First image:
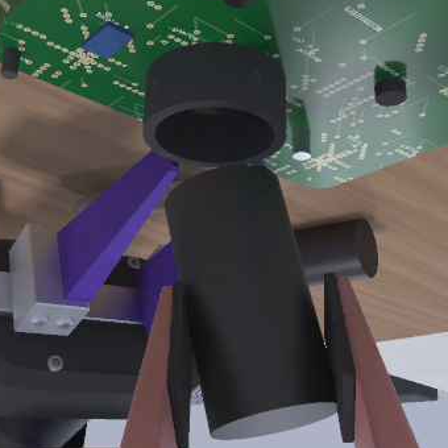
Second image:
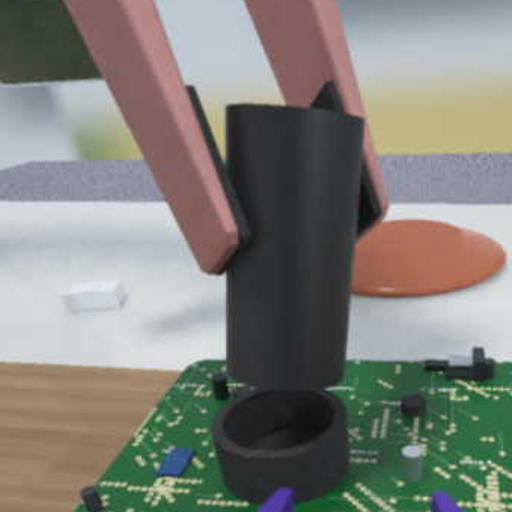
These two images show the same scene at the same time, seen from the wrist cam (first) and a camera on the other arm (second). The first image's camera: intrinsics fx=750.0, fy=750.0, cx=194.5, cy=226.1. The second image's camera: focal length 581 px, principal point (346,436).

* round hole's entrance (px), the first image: (214,137)
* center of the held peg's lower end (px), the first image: (222,196)
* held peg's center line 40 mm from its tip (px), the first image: (264,372)
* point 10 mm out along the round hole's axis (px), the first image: (213,178)
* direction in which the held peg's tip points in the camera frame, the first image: [-0.19, -0.88, 0.42]
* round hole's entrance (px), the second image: (279,417)
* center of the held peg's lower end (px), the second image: (286,371)
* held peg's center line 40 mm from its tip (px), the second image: (293,172)
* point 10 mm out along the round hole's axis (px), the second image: (273,379)
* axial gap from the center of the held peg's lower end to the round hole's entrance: 12.8 mm
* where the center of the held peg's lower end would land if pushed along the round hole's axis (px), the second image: (293,420)
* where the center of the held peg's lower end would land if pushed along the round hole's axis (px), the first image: (223,143)

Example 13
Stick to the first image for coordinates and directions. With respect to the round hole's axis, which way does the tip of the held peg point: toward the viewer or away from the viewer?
away

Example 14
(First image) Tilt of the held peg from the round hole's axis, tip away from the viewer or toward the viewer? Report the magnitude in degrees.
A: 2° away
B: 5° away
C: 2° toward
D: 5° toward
B

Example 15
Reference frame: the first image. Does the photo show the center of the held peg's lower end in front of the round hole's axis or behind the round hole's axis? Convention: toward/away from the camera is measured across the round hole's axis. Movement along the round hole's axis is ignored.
behind

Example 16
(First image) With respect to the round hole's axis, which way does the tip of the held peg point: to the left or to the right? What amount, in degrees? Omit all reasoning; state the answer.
left, 13°
